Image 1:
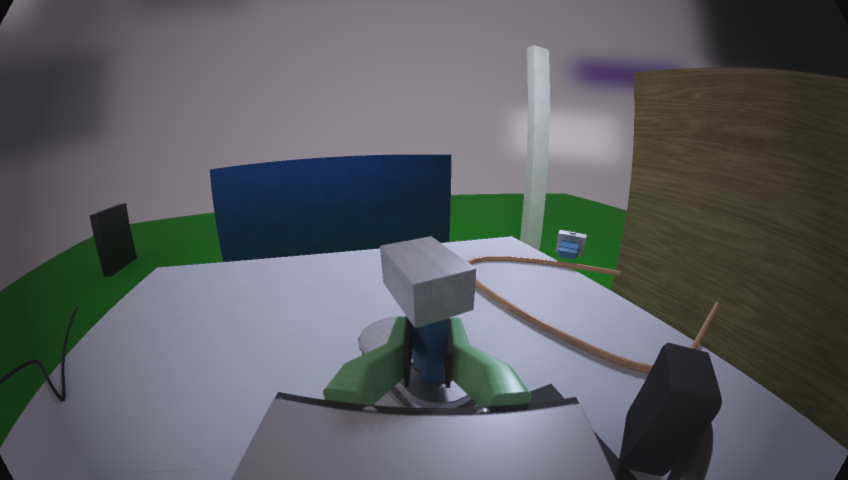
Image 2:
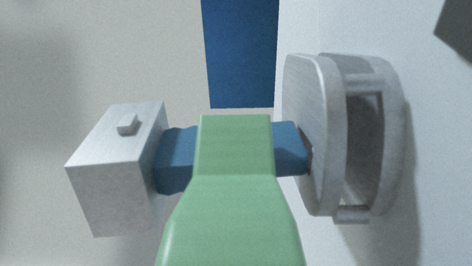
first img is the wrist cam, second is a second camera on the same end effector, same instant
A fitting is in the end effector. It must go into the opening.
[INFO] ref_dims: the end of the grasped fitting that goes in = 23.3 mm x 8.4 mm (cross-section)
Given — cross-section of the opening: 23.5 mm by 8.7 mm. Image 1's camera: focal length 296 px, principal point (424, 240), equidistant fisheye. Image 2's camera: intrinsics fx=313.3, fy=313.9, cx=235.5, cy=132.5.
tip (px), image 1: (426, 368)
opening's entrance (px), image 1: (429, 371)
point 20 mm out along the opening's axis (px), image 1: (430, 340)
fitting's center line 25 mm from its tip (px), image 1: (425, 330)
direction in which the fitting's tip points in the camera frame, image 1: [0.02, 0.93, 0.36]
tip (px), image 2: (299, 147)
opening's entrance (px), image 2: (303, 149)
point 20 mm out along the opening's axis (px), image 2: (238, 150)
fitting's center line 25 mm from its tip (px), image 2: (220, 154)
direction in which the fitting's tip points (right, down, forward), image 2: [1.00, -0.09, -0.01]
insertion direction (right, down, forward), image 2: [1.00, -0.02, -0.02]
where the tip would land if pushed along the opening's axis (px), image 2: (302, 147)
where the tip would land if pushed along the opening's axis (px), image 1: (426, 369)
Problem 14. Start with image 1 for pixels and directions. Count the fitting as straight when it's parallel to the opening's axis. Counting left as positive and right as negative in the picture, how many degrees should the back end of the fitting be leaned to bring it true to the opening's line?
-2°
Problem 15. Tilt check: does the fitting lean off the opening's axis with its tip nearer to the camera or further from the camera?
further
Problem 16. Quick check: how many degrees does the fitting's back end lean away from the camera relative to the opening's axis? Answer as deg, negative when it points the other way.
-4
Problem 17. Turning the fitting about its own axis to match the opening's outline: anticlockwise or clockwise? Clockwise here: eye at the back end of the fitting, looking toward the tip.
anticlockwise
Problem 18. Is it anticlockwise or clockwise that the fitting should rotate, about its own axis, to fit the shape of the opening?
anticlockwise
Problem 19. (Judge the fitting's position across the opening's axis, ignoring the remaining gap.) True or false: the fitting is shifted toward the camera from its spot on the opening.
False
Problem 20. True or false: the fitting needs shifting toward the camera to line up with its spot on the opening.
True
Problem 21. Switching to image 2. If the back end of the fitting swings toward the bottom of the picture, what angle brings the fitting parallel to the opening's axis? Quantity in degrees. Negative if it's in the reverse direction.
-4
